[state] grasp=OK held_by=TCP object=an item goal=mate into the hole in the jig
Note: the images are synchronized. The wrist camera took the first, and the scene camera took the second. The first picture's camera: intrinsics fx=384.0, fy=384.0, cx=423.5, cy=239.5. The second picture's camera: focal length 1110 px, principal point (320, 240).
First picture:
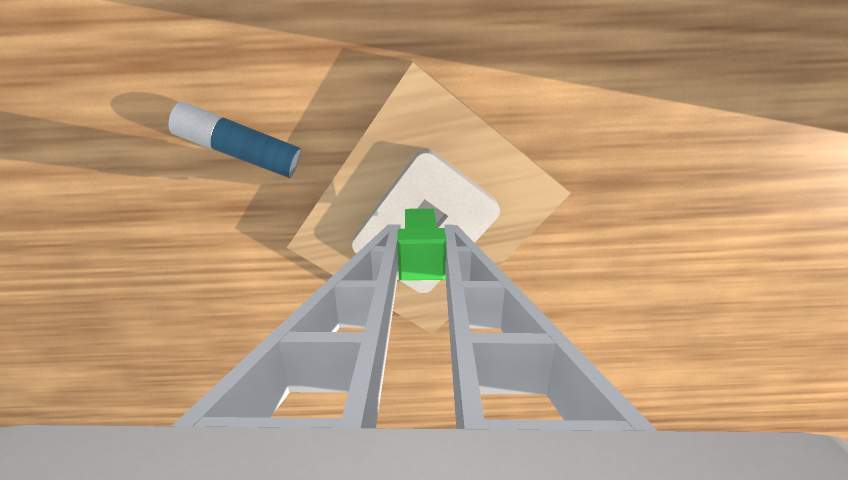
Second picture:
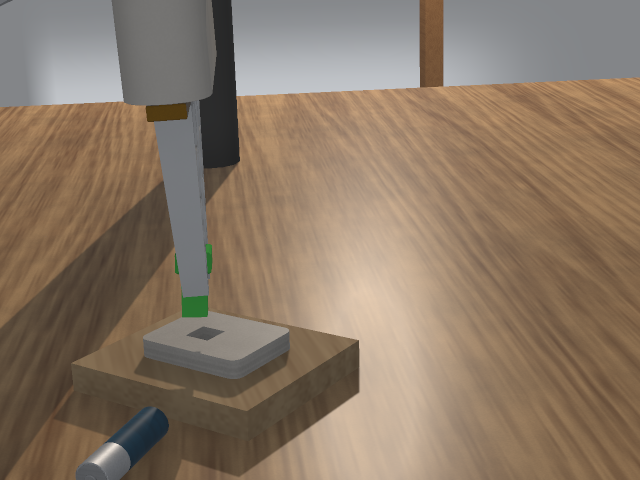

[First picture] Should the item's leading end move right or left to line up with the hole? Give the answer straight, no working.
right
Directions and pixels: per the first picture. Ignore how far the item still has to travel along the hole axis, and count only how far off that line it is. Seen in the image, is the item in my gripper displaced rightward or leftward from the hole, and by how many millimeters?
Leftward, 3 mm
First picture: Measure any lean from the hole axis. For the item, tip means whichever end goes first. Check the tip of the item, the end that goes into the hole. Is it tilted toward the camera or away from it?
Toward the camera
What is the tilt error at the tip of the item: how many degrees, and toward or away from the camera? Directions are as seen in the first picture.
2° toward the camera
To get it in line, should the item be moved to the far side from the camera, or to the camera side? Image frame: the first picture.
To the far side from the camera, 4 mm.
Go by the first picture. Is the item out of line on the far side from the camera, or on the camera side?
On the camera side, 4 mm.
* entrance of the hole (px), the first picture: (427, 218)
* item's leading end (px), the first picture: (419, 221)
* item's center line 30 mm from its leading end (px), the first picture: (422, 261)
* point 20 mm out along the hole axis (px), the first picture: (428, 239)
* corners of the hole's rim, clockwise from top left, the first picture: (424, 199), (448, 216), (430, 237), (406, 221)
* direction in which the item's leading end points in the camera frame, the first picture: [-0.03, -0.48, 0.88]
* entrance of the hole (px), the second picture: (205, 333)
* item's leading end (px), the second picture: (195, 313)
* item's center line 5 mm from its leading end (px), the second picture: (195, 302)
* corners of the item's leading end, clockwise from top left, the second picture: (183, 309), (208, 308), (207, 317), (182, 317)
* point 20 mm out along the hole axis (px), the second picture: (202, 292)
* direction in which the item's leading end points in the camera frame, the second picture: [0.00, 0.96, 0.27]
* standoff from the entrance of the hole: 11 mm
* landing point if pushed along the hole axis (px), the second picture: (196, 336)
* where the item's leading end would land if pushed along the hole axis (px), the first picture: (419, 210)
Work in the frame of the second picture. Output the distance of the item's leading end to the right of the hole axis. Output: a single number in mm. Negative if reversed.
-4
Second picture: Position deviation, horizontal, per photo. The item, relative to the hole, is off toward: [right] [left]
Left
